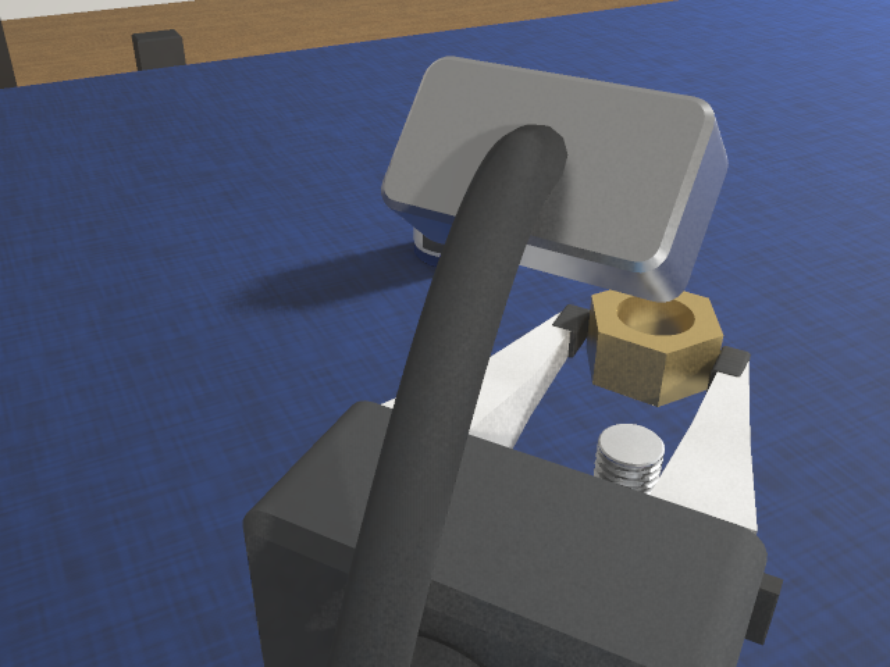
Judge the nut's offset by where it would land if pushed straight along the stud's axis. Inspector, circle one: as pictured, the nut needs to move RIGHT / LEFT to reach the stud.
Left
